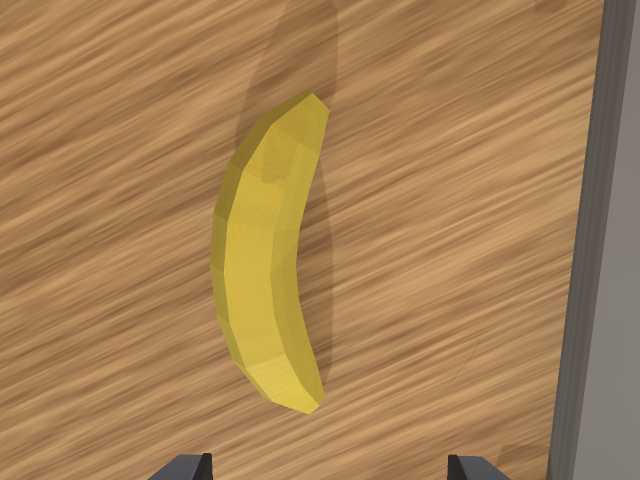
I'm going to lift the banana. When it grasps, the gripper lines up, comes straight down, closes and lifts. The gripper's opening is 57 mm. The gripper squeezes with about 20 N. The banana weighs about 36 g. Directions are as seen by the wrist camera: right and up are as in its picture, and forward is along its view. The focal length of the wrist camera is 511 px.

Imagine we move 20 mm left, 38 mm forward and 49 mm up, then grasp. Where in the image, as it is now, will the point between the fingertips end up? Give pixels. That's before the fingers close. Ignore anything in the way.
(264, 258)

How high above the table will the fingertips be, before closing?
7 mm

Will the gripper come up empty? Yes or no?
No
